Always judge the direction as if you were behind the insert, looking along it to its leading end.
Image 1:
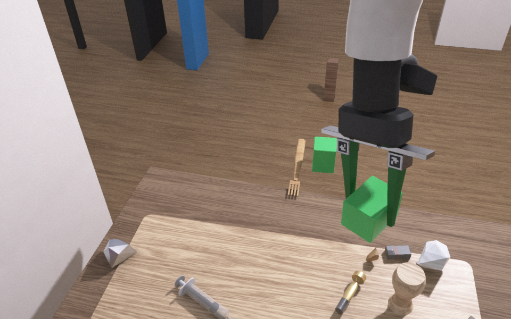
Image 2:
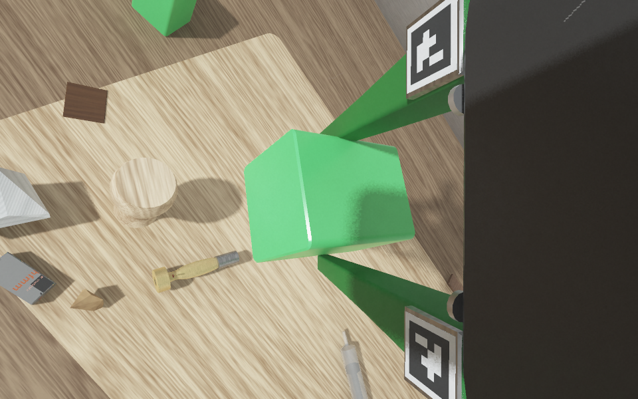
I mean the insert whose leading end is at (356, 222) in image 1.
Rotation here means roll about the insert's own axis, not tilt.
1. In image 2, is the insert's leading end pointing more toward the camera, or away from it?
away

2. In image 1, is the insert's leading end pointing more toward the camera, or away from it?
toward

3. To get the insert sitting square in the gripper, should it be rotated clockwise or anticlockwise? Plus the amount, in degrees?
clockwise, 15°

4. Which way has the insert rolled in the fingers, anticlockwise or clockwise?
anticlockwise
